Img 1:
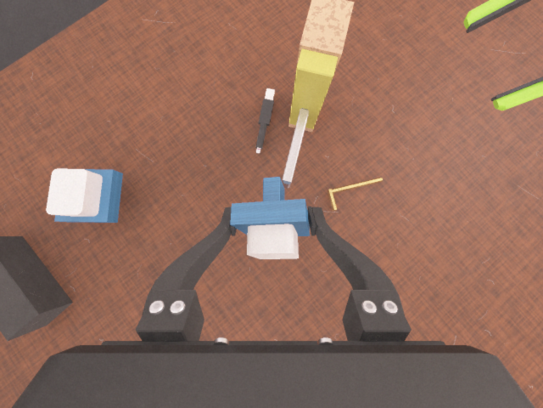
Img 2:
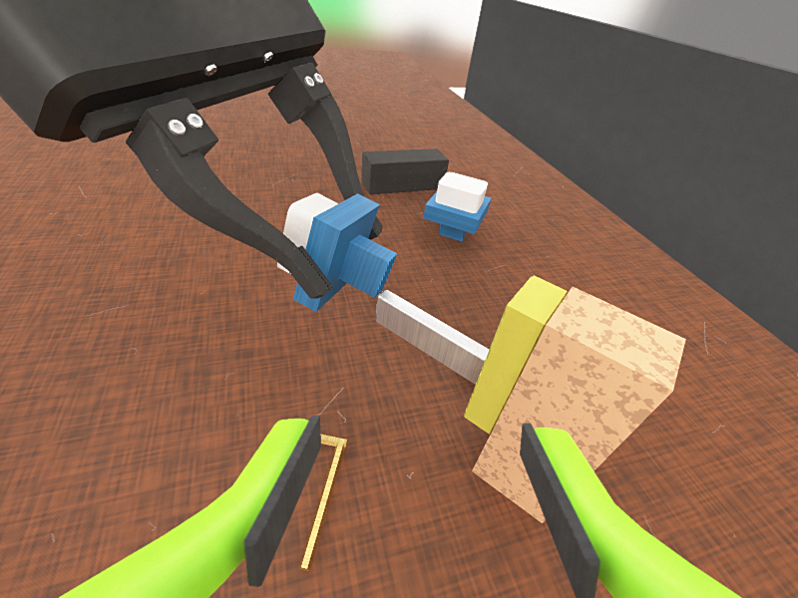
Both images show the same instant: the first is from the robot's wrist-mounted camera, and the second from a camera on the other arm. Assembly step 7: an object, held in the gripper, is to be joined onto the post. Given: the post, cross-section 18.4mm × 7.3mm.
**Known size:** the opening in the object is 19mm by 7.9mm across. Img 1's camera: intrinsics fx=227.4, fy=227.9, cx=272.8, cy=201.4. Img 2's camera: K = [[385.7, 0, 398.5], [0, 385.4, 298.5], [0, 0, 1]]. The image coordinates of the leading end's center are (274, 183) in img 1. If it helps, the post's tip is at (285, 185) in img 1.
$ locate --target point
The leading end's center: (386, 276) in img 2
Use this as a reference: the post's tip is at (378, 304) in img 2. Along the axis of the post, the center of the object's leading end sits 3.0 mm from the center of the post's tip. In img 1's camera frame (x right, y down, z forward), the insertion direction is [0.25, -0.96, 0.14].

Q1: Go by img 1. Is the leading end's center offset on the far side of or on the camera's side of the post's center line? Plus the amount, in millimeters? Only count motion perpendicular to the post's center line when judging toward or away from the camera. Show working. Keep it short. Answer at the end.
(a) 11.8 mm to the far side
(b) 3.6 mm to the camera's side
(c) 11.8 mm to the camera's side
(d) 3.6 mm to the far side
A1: Img 1: leading end at (274, 183), post at (285, 185)
Img 2: leading end at (386, 276), post at (378, 304)
Let g be the gap along the axis, d the offset away from img 1's camera, and s the offset to the right in img 1
s ≈ -8.5 mm
In img 1 it looks 0.4 mm out along the axis: 0.98 g + 0.22 d + 0.01 s = 0.4
In img 2 it looks -14.1 mm across the axis (down is positive): 0.64 d + 0.77 s = -14.1
Solving: g = 3.1 mm, d = -11.8 mm
Final answer: c
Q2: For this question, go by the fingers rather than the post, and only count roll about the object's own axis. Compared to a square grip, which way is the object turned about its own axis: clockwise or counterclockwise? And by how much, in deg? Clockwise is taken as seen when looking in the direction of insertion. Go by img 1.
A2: 11° counterclockwise
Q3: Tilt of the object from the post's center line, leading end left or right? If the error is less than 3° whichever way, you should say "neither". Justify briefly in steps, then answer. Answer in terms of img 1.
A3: Leading end at (274, 183)
50 mm back along its center line: (274, 254)
If it were straight, that would be at (256, 251)
The difference has a component of 17.7 px right
At about 1.48 px/mm, that's 17.7 / 1.48 = 12.0 mm
Its tail end leans asin(12.0 / 50) = 14° that way, so its leading end points left
Final answer: left
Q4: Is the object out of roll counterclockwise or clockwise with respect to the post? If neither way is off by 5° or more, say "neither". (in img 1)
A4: counterclockwise
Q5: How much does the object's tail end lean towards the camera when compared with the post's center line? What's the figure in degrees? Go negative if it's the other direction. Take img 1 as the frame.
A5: 12
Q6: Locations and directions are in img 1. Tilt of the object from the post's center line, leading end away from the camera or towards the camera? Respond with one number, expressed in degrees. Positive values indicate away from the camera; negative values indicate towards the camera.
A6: 12
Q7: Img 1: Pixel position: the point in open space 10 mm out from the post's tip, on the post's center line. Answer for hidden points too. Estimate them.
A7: (282, 198)
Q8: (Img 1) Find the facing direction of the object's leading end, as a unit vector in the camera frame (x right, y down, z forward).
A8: [0.00, -0.95, 0.33]
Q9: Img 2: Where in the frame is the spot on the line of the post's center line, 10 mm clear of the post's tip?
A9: (364, 295)
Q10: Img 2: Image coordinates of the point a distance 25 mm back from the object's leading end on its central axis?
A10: (342, 253)
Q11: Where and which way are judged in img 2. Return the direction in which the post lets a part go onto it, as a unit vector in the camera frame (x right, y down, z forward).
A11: [0.79, 0.46, -0.40]
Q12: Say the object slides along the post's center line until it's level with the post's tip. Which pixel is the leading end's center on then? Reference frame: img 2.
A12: (390, 278)
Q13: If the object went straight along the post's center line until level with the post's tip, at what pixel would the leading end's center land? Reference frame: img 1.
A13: (275, 179)
